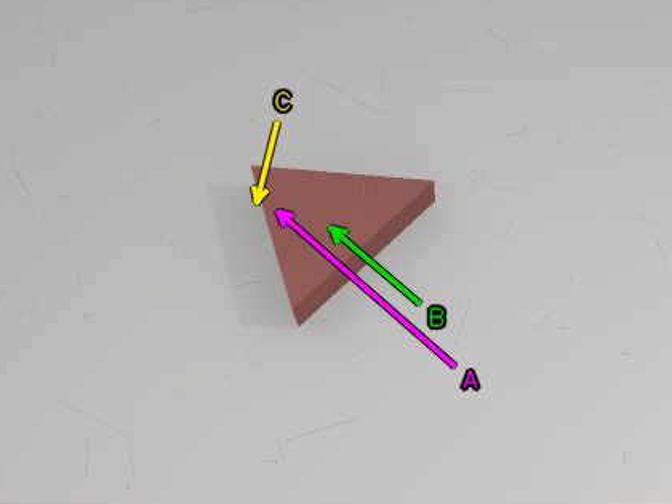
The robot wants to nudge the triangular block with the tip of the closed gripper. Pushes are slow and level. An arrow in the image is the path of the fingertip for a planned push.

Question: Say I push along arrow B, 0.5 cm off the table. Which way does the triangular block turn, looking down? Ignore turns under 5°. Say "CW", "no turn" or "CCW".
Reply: no turn
